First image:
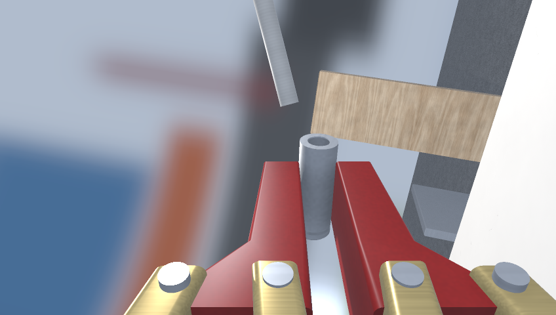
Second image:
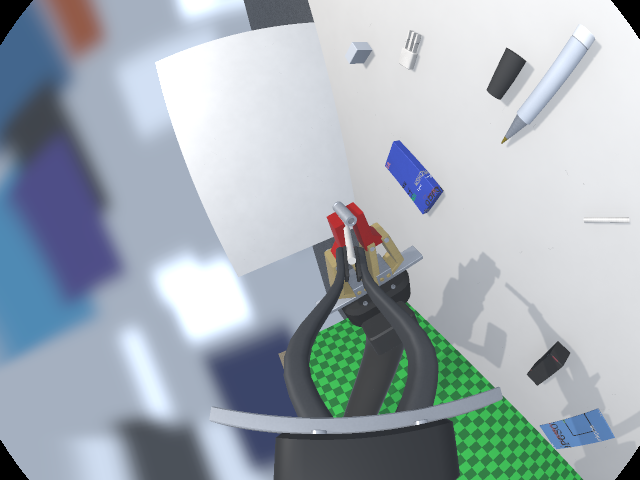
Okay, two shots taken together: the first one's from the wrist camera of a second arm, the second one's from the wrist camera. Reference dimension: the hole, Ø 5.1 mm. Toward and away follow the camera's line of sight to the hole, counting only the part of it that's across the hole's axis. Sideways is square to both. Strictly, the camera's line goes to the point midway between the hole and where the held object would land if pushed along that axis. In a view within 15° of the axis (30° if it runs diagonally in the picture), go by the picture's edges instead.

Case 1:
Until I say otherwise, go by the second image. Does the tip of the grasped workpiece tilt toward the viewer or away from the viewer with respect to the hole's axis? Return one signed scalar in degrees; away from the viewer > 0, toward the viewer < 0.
+22

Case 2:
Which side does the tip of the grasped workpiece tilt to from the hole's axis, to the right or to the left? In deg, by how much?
Right, 10 degrees

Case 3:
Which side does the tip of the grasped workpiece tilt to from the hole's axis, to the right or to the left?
Right
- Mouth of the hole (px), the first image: (319, 141)
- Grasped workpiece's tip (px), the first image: (289, 104)
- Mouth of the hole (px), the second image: (351, 221)
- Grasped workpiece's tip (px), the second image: (346, 229)
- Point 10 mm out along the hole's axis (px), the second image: (357, 228)
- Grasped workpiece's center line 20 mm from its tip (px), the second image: (348, 240)
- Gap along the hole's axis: 8 mm
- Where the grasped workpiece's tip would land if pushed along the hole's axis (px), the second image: (342, 223)
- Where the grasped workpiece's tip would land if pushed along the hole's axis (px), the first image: (288, 136)

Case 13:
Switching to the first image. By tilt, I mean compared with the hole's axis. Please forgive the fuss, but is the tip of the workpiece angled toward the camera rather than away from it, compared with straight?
Yes

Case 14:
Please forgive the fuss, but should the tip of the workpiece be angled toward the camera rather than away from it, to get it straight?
No
